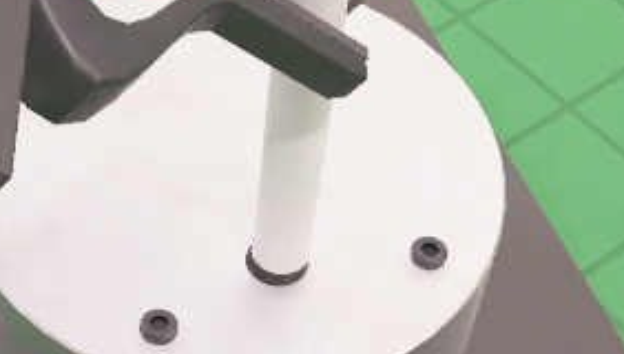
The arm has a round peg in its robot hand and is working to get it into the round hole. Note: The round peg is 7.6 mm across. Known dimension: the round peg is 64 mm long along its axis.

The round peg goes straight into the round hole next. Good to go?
Yes. It's lined up and straight, so push it straight in.

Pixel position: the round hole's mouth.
(277, 260)

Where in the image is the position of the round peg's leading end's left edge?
(251, 247)

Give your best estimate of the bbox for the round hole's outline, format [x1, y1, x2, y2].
[245, 235, 309, 286]

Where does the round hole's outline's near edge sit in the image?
(273, 286)

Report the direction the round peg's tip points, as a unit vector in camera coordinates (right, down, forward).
[-0.05, 0.58, 0.81]

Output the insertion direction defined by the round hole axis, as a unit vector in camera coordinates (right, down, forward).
[-0.05, 0.58, 0.82]

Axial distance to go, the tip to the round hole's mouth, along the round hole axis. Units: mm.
2.1 mm

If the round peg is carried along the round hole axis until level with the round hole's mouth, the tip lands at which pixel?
(279, 260)

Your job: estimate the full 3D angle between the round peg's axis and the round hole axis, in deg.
1
